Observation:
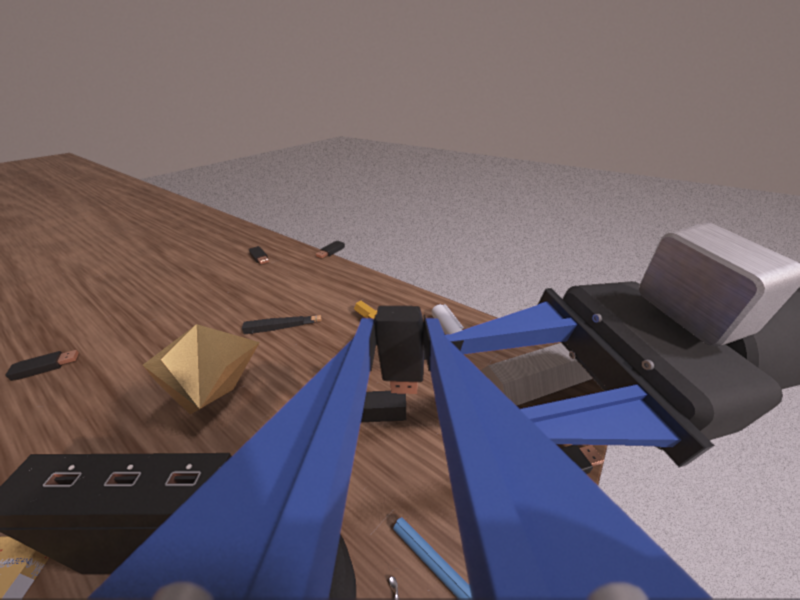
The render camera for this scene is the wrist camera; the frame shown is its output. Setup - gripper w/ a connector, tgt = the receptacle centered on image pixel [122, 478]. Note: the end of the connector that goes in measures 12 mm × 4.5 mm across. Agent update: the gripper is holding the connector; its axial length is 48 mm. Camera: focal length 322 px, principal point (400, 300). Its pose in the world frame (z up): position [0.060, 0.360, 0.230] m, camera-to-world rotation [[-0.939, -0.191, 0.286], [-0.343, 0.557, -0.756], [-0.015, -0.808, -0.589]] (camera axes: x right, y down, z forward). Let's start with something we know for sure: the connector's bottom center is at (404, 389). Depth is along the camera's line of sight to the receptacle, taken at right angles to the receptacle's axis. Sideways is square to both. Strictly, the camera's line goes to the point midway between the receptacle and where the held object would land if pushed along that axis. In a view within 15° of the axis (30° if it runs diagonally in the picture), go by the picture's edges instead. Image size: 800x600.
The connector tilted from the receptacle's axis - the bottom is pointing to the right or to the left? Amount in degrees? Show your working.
Bottom at (404, 389)
30 mm back along its center line: (400, 345)
If it were straight, that would be at (404, 341)
The difference has a component of 5.2 px to the left
At about 2.23 px/mm, that's 5.2 / 2.23 = 2.3 mm
Its rear end leans asin(2.3 / 30) = 4° that way, so its bottom points to the right
Final answer: Right, 4 deg
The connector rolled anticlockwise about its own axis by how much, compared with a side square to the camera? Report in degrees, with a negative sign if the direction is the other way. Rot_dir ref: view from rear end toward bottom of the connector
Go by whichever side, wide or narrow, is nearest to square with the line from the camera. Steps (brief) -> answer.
Across its bottom, its midline runs from (391, 389) to (417, 390)
Square to the camera, that would run from (391, 390) to (417, 388)
So it's rolled about 9° clockwise
Final answer: -9
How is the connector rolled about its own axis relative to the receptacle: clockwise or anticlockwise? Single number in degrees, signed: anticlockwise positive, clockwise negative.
-5
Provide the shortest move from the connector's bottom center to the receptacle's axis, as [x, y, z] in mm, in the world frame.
[111.7, 67.8, 0.0]
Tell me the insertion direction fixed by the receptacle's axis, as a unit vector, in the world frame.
[0.00, 0.00, -1.00]
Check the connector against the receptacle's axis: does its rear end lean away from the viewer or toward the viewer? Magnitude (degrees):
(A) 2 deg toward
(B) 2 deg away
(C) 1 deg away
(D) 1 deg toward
A
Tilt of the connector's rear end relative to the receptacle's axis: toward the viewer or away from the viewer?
Toward
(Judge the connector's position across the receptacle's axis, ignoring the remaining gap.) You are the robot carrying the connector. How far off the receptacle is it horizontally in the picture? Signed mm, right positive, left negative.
+117.1 mm
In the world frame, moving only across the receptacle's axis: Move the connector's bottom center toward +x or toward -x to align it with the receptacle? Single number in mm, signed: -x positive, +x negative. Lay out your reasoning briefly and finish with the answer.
Move to the right ≈ -117.1 mm, along [-0.54, -0.84, 0.00]
Move away from the viewer ≈ 58.0 mm, along [0.84, -0.54, 0.00]
x: -117.1 × -0.54 + 58.0 × 0.84 = 112.0 mm
Final answer: -112.0
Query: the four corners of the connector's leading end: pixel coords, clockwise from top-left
(392, 384), (417, 386), (417, 394), (391, 393)
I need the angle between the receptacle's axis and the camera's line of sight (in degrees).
44 deg
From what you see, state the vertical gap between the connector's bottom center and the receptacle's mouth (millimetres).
29.0 mm
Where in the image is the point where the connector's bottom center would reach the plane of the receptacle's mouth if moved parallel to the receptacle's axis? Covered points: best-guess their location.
(404, 426)
